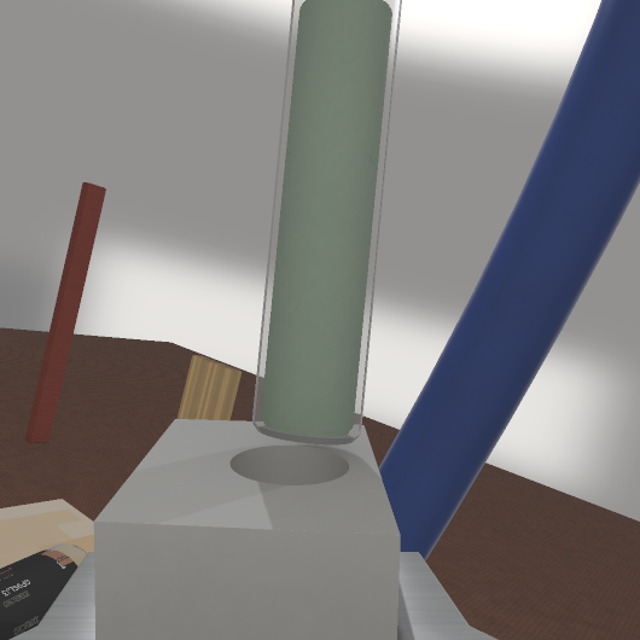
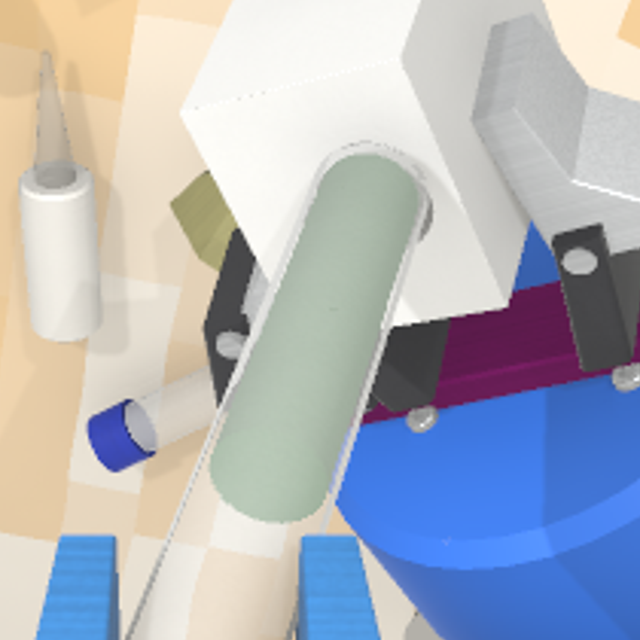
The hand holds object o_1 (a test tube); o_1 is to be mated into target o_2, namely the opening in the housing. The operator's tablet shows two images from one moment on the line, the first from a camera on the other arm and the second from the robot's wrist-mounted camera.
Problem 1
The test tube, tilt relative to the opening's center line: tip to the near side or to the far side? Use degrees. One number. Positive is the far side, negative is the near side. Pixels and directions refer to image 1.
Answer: -6
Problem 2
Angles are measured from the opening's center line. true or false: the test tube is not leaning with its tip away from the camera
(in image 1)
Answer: true
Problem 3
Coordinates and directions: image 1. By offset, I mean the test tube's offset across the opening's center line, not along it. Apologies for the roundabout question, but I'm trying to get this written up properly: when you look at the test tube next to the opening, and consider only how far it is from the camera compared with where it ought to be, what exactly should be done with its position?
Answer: Move it closer to the camera
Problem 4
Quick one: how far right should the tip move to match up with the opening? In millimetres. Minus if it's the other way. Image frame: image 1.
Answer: -2.1
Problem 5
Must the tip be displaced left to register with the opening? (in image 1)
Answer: Yes
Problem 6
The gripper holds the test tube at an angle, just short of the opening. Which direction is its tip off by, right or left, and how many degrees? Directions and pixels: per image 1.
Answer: Left, 5 degrees
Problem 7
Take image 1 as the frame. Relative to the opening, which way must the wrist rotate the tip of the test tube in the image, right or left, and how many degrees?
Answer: Right, 5 degrees
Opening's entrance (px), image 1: (289, 463)
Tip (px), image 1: (305, 433)
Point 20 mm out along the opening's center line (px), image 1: (291, 310)
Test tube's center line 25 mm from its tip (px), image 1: (322, 251)
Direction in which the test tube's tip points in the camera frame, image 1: [-0.10, 1.00, -0.01]
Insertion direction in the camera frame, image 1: [-0.01, 1.00, 0.10]
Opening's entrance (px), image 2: (374, 206)
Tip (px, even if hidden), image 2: (371, 190)
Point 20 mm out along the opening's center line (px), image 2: (338, 309)
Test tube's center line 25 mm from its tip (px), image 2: (331, 301)
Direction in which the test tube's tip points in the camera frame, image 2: [0.27, -0.65, 0.71]
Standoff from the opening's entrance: 2.8 mm
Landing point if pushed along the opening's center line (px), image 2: (376, 177)
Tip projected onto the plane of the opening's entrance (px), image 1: (305, 453)
